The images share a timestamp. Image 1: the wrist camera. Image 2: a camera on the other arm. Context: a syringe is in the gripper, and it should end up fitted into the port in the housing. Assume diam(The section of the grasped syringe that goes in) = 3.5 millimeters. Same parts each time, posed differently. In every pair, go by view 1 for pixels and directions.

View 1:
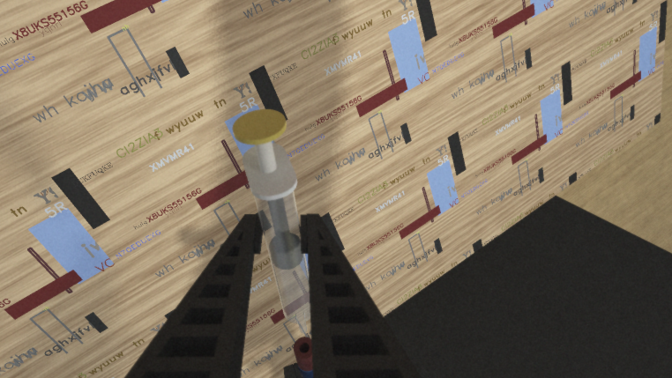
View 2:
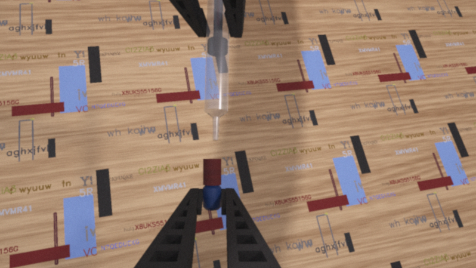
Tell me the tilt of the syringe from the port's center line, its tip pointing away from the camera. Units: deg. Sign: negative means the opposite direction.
-5.2
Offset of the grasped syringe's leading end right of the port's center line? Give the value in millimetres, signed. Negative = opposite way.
+1.4
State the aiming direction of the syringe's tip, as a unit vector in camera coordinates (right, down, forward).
[0.12, 0.80, 0.59]

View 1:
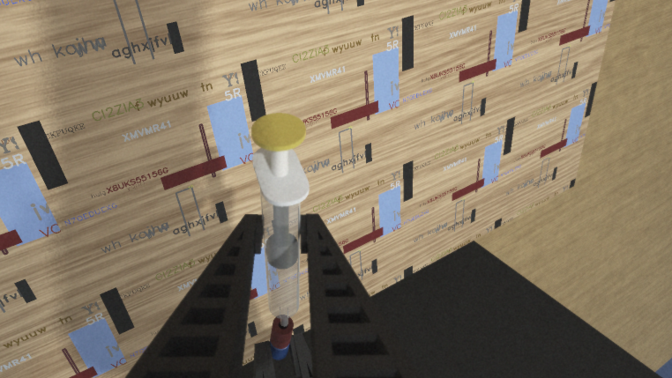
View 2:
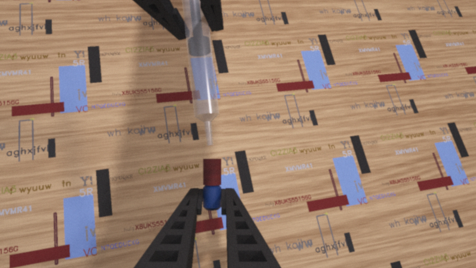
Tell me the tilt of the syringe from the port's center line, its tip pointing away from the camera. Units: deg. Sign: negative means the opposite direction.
+1.4
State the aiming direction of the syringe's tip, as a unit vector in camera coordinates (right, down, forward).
[-0.01, 0.77, 0.64]
